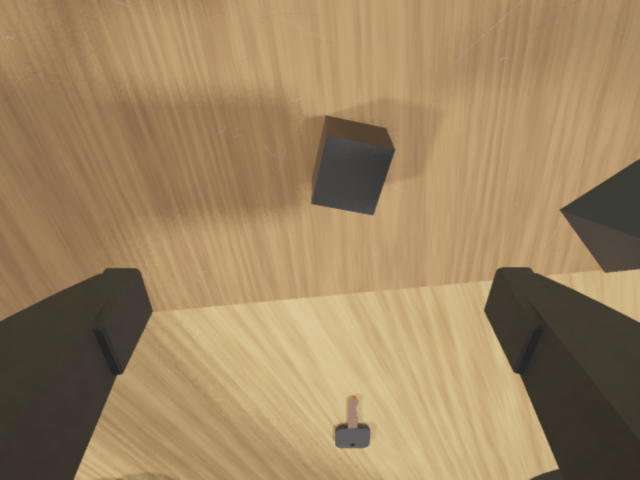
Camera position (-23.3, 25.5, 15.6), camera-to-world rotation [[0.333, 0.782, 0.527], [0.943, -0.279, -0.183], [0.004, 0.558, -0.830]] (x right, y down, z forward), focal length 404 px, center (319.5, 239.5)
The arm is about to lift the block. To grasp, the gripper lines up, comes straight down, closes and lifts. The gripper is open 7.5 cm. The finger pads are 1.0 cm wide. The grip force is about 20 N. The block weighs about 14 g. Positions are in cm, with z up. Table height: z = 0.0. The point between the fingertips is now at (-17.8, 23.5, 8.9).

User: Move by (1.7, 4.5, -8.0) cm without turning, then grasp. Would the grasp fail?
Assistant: Yes

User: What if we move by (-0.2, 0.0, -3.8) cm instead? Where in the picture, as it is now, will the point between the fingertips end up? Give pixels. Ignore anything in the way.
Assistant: (316, 200)

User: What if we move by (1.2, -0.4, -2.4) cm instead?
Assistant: (320, 269)

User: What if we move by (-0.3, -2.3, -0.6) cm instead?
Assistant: (224, 288)

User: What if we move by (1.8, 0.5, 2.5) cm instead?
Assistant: (376, 440)

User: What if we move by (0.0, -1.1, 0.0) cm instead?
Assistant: (270, 303)

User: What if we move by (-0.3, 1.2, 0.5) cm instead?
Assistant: (371, 281)

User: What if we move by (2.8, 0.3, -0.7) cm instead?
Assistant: (362, 343)
